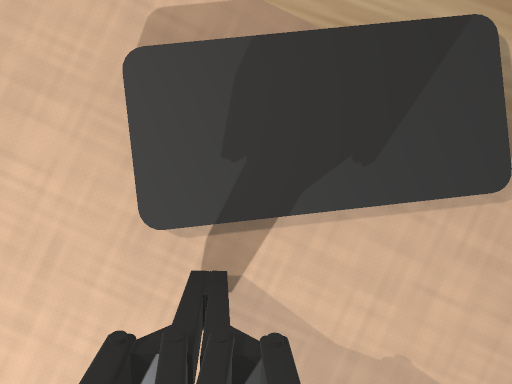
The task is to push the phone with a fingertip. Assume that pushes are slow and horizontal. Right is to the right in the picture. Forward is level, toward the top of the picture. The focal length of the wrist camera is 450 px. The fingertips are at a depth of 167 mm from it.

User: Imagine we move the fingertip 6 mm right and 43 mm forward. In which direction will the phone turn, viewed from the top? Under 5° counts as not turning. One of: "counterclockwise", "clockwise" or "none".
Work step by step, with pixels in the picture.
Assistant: The push goes from [209, 287] to [224, 171].
In the picture, it goes mostly up.
The center of mass is at [318, 122].
The push's line passes left of the center of mass.
Pushing up, left of the center of mass, turns it clockwise.
Answer: clockwise
